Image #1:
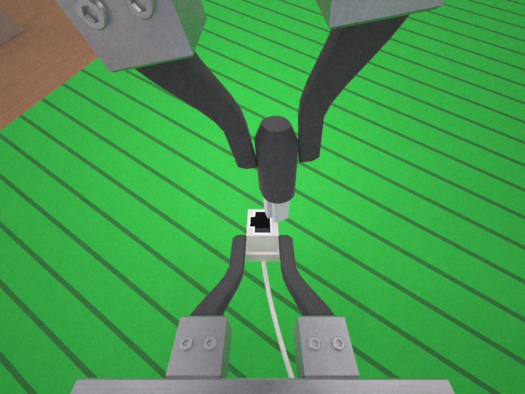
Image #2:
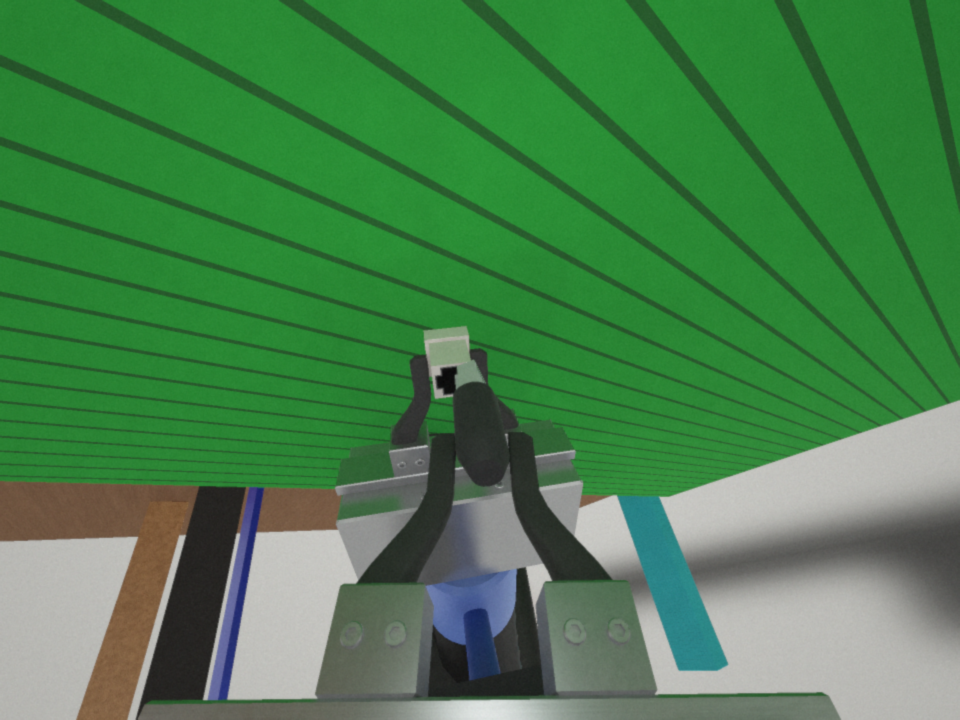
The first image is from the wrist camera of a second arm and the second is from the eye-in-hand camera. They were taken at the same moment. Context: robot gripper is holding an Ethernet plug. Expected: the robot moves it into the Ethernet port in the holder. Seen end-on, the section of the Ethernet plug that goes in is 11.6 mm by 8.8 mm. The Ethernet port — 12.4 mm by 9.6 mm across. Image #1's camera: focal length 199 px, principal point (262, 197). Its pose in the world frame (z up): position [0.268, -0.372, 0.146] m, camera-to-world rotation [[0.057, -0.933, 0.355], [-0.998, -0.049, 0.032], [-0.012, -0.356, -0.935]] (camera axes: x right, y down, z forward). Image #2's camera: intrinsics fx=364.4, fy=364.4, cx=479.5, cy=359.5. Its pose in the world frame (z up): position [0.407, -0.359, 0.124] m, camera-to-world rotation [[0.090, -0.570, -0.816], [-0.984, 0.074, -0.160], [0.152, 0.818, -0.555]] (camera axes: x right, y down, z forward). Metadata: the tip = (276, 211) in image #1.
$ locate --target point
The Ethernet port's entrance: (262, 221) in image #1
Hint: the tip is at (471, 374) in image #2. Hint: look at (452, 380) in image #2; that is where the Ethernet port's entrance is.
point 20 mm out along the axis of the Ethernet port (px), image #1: (262, 193)
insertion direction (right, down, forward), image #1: [0.00, 0.67, 0.74]
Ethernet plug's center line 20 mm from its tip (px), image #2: (476, 411)
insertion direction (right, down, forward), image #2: [-0.16, -0.56, 0.81]
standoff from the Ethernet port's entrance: 2.8 mm
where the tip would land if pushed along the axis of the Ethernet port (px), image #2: (470, 369)
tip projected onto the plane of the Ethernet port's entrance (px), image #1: (276, 215)
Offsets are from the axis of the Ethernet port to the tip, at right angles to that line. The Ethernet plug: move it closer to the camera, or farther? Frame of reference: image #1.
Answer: Closer
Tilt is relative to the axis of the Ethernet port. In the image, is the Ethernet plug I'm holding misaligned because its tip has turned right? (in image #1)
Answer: Yes
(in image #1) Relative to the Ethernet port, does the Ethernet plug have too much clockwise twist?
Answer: No.
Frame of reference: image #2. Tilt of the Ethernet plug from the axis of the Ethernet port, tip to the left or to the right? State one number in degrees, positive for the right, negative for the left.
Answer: 3
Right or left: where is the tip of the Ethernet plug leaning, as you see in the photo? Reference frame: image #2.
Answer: right
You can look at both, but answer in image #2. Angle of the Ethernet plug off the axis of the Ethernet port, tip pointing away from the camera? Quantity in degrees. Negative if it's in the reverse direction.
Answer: 1
